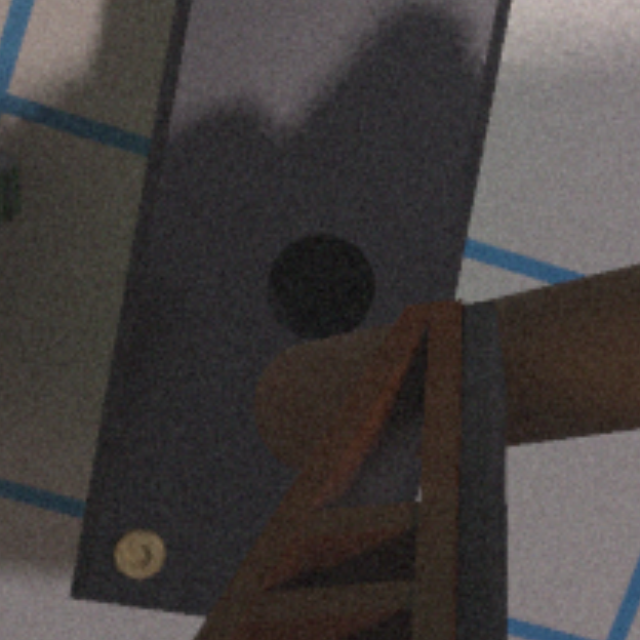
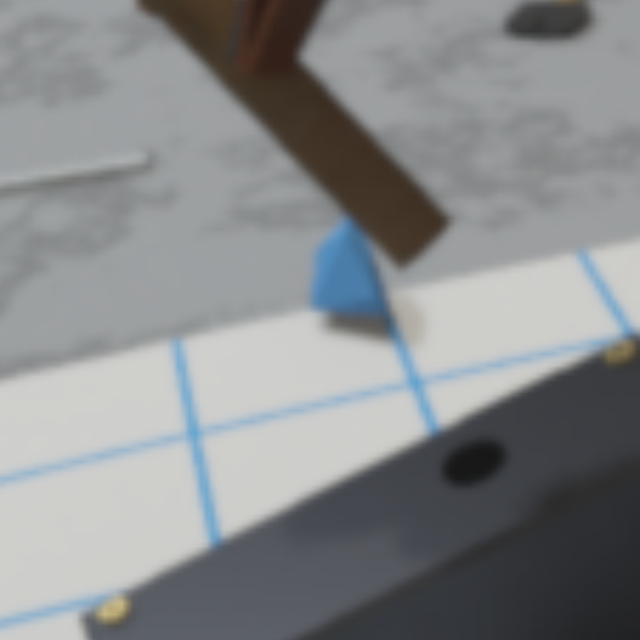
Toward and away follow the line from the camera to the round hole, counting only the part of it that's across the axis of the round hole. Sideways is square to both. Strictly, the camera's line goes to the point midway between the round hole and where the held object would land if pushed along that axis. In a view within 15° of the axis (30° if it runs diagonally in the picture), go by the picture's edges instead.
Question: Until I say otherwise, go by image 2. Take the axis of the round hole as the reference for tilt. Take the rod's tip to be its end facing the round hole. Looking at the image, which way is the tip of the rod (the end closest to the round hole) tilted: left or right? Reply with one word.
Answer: right

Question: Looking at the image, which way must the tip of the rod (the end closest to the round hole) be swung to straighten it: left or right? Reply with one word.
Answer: left

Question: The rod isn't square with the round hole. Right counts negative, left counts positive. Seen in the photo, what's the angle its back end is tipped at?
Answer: 23°

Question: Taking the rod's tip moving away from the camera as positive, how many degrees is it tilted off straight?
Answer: -23°

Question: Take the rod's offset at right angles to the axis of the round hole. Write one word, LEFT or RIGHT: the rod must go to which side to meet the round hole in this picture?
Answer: LEFT

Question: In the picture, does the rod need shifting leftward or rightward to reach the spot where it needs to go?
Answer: It needs shifting leftward.
